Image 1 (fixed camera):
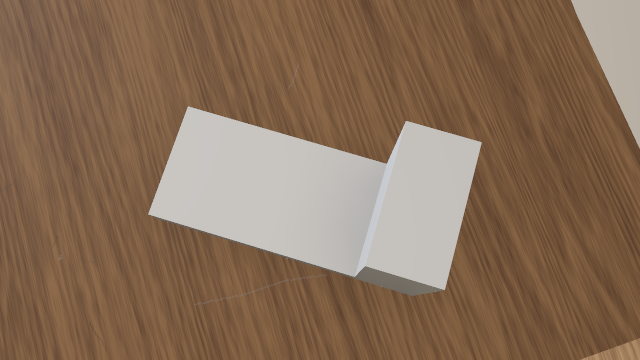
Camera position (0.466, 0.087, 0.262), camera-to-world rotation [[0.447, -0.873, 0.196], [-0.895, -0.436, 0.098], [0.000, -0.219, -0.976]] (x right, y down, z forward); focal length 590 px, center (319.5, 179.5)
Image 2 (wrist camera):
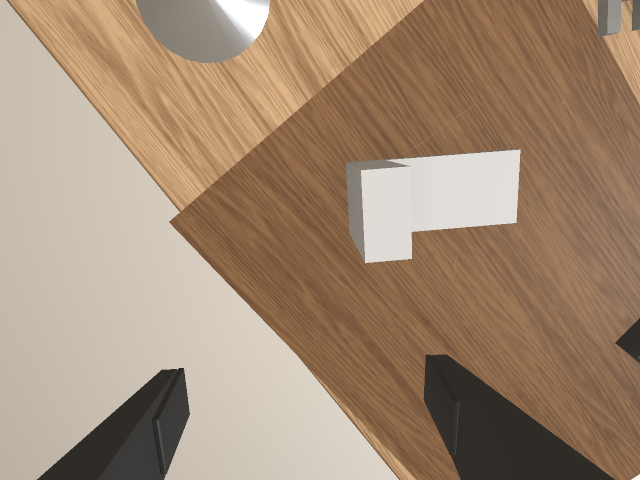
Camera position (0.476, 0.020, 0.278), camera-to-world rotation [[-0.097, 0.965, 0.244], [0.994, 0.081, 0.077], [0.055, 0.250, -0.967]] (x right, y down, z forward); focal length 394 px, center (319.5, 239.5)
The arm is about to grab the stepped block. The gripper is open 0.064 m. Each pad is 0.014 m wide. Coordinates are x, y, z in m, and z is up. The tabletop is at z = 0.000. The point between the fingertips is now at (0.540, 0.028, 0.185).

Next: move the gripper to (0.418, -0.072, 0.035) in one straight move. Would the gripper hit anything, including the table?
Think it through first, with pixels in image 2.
Path of the gripper's tip: (307, 384) to (138, 10)
Height above the table: 0.185 m to 0.035 m
Nothing is in the way.
Answer: No
